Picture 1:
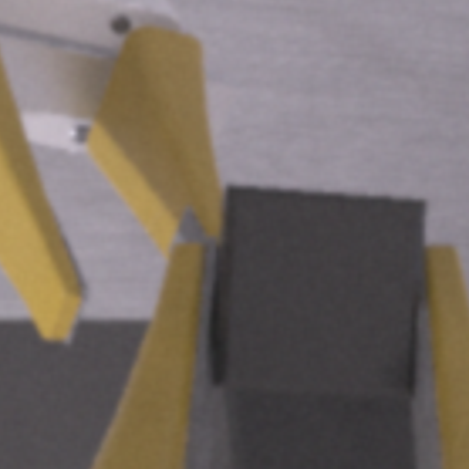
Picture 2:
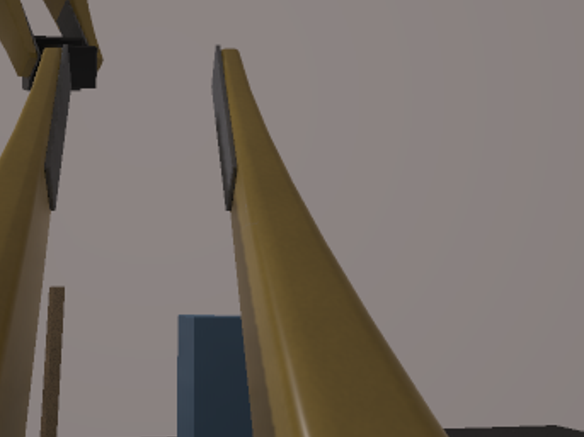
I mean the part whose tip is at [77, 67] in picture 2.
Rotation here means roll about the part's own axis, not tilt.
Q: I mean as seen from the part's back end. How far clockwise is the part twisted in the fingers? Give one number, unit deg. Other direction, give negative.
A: 3.1
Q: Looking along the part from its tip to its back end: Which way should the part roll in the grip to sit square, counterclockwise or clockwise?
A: clockwise
